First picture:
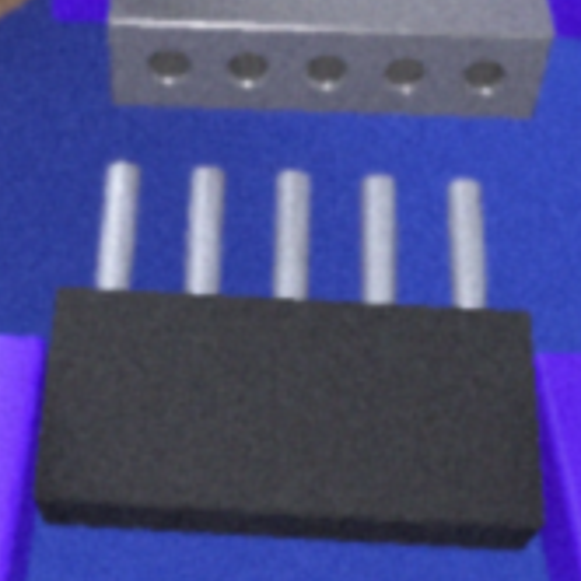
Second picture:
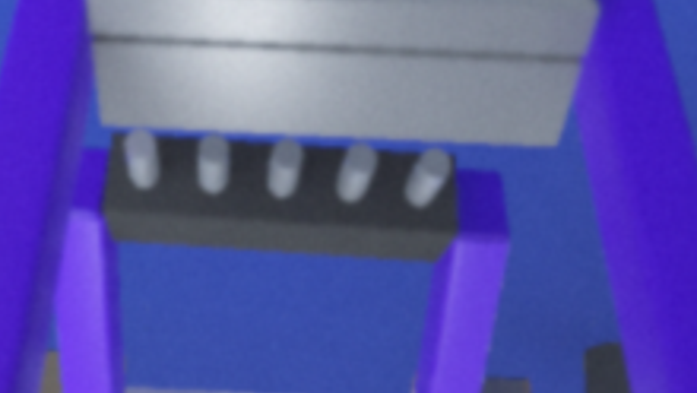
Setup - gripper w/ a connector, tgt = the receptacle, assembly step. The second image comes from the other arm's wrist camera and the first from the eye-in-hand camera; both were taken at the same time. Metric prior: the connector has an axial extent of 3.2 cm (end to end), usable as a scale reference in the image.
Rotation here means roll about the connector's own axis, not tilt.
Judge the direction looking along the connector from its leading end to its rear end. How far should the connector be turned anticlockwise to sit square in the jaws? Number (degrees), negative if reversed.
0
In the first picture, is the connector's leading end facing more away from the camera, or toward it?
Away
